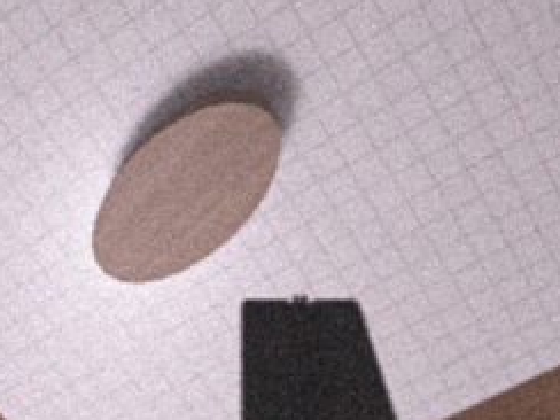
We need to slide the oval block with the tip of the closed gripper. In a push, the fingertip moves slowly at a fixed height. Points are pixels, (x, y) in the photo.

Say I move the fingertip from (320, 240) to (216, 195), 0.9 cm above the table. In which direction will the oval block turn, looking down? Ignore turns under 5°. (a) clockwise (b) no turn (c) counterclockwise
b
